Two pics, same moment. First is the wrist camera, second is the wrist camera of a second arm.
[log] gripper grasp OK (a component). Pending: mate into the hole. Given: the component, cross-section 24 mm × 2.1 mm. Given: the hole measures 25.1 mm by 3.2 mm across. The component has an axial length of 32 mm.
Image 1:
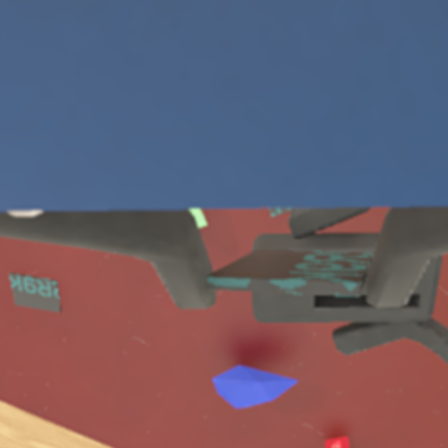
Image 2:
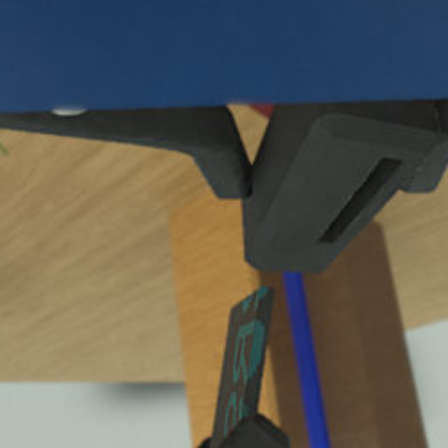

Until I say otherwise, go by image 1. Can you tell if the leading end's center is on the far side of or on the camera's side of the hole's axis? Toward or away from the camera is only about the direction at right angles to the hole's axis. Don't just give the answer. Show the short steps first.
Image 1: leading end at (313, 256), hole at (367, 301)
Image 2: leading end at (250, 298), hole at (355, 208)
Let g be the gap along the axis, d the offset away from image 1's camera, and s the offset to the right in image 1
s ≈ -9.1 mm
In image 1 it looks -12.4 mm out along the axis: 0.38 g + 0.92 d + 0.09 s = -12.4
In image 2 it looks 11.7 mm out along the axis: 0.88 g + 0.09 d - 0.47 s = 11.7
Solving: g = 10.2 mm, d = -16.8 mm
Answer: camera's side

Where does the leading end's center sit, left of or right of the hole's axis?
left

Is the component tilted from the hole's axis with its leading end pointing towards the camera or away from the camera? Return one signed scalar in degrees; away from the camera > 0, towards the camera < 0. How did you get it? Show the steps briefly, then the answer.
Leading end at (313, 256)
30 mm back along its center line: (283, 283)
If it were straight, that would be at (320, 313)
The difference has a component of 36.8 px towards the camera
At about 6.19 px/mm, that's 36.8 / 6.19 = 5.9 mm
Its tail end leans asin(5.9 / 30) = 11° that way, so its leading end points away from the camera
Answer: 11

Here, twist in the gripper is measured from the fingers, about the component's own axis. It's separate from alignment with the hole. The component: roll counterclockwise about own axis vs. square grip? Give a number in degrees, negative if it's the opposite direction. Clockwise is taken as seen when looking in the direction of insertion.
-1

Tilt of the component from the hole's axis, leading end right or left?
right

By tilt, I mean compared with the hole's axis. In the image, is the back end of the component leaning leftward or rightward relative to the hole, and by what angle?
Leftward, 8°
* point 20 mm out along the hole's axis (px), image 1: (379, 337)
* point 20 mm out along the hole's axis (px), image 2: (369, 336)
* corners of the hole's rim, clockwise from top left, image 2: (383, 159), (405, 162), (334, 244), (317, 243)
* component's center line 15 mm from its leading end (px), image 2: (236, 392)
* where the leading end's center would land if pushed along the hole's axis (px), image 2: (247, 240)
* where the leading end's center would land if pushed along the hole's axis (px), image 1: (311, 242)

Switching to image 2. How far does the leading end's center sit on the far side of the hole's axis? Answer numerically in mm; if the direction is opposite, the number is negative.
8.0

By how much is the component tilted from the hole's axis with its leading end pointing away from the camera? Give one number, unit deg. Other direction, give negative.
-8

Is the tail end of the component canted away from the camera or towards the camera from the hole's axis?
away
